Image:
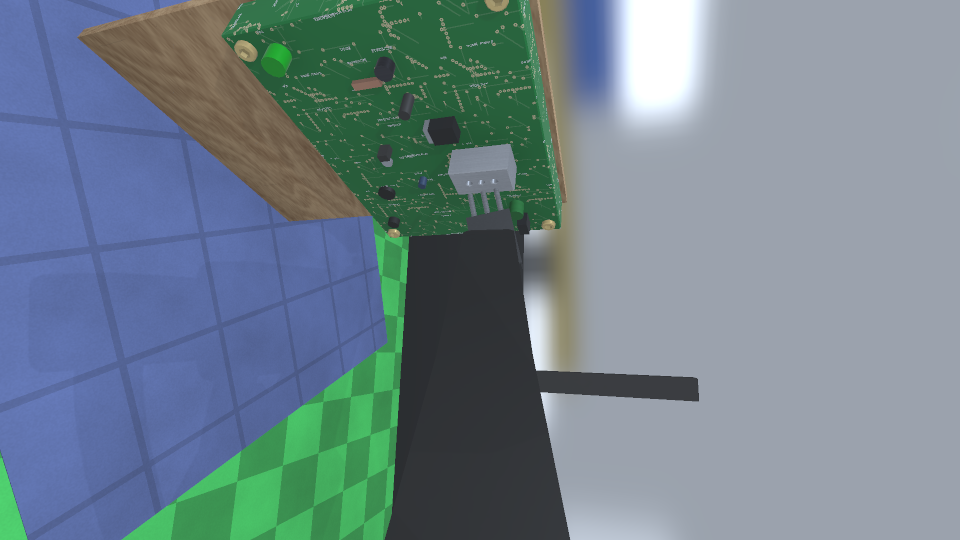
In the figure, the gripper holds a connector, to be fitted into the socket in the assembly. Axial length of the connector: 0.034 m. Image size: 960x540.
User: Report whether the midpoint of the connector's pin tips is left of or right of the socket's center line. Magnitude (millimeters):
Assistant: Right, 1.1 mm
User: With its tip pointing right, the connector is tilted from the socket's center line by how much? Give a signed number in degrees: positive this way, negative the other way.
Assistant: -17
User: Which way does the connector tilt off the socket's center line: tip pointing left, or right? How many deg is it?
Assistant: Left, 17 deg
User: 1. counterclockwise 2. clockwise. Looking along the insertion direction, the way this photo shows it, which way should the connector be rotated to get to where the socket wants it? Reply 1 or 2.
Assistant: 1
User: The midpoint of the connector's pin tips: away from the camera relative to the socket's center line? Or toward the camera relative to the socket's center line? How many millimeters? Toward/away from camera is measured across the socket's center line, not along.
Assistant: Toward, 0.2 mm
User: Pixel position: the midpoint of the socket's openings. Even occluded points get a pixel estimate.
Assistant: (481, 182)
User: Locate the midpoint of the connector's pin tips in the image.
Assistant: (483, 192)
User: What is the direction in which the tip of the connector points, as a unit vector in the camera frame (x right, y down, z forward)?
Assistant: [-0.17, -0.90, 0.40]
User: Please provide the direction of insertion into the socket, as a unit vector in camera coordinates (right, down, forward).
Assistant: [0.11, -0.89, 0.45]
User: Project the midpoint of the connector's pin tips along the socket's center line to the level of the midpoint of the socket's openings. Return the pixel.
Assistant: (484, 182)
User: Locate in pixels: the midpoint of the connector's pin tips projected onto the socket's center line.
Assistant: (480, 192)
